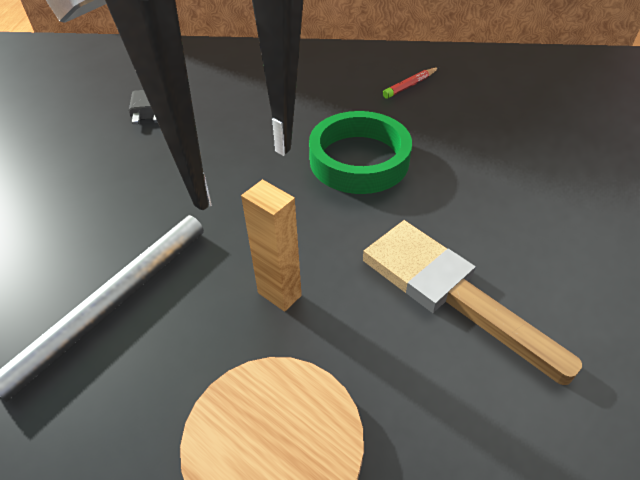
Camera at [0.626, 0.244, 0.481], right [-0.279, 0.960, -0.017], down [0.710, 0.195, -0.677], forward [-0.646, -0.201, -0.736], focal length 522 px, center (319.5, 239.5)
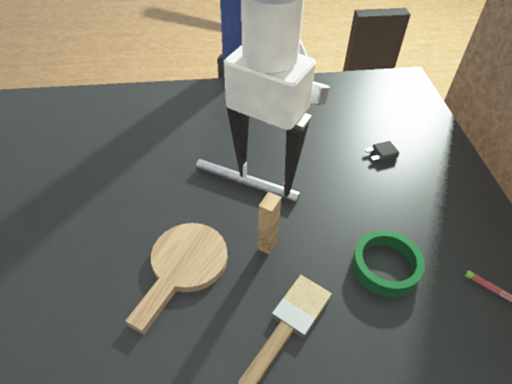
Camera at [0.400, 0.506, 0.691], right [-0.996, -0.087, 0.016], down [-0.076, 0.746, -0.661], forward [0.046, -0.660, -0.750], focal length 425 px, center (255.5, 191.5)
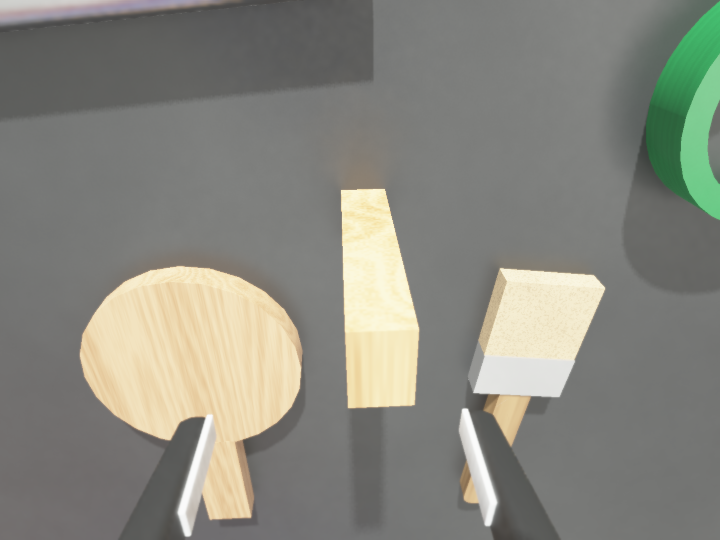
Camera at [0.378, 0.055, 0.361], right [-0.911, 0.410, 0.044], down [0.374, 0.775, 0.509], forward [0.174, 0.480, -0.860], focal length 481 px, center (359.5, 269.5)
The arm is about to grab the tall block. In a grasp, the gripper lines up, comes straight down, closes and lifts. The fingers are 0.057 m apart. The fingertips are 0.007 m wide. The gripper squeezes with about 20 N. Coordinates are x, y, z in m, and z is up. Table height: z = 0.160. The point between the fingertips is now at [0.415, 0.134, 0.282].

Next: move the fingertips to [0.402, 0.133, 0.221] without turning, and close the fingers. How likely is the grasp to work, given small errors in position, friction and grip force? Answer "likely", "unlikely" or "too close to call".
likely
